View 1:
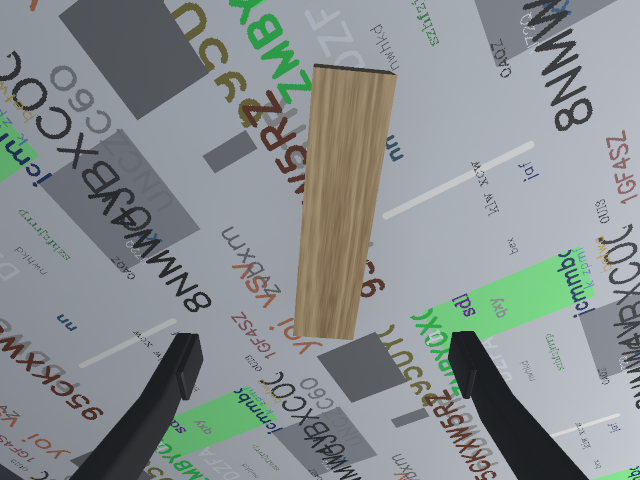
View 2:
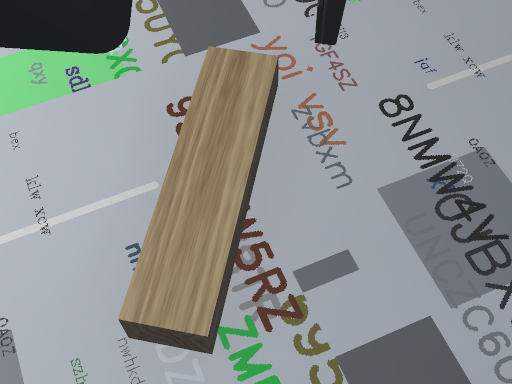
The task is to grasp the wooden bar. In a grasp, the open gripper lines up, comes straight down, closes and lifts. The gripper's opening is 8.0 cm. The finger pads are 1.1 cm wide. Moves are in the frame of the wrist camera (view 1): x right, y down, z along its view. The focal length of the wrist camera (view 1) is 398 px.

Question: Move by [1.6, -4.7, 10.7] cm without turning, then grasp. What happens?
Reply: It's held firmly, and lifts cleanly.

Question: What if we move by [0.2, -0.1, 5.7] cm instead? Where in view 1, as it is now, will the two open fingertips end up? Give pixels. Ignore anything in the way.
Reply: [241, 311] and [413, 310]

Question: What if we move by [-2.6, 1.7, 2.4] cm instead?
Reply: [152, 374] and [360, 372]

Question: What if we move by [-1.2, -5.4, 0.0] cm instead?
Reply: [165, 180] and [412, 177]
